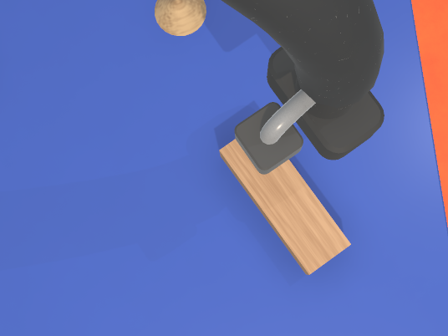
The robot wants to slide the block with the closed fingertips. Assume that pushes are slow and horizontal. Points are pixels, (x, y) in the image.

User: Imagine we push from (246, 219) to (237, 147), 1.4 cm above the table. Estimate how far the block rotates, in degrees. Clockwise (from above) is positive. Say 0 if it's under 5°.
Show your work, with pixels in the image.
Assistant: In the image, it goes mostly up.
The center of mass is at (283, 198).
The push's line passes left of the center of mass.
Pushing up, left of the center of mass, turns it clockwise.
Answer: 13
